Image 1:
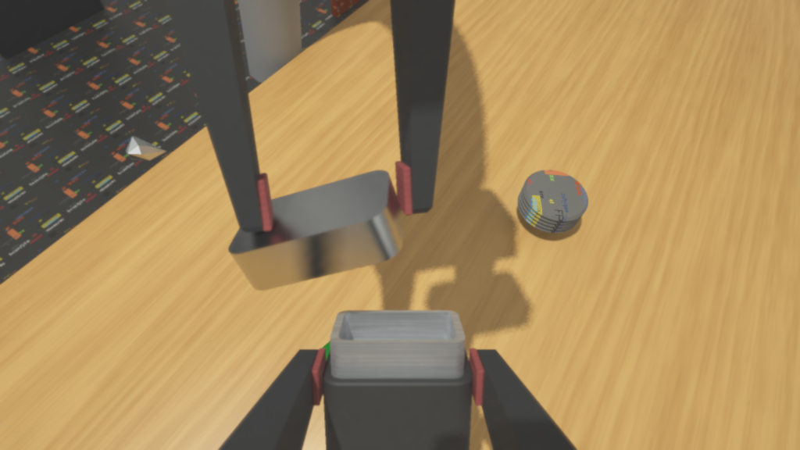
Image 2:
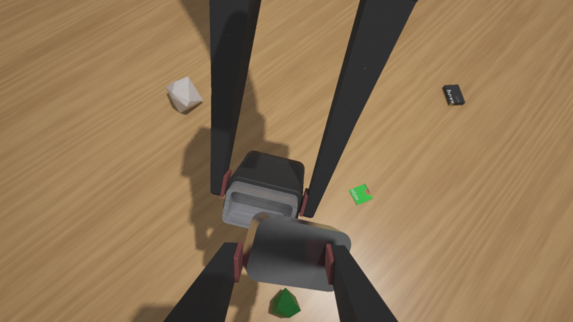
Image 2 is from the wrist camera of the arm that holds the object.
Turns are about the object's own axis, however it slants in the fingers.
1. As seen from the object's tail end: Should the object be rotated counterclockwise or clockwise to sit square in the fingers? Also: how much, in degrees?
Counterclockwise, 14 degrees
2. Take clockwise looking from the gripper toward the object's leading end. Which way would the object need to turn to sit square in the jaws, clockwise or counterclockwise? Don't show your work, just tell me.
Counterclockwise
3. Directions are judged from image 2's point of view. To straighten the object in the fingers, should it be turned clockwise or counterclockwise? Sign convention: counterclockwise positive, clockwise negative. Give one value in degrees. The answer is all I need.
+14
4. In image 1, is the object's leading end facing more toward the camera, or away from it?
Away
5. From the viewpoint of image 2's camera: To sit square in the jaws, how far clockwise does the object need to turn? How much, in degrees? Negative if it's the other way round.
-14
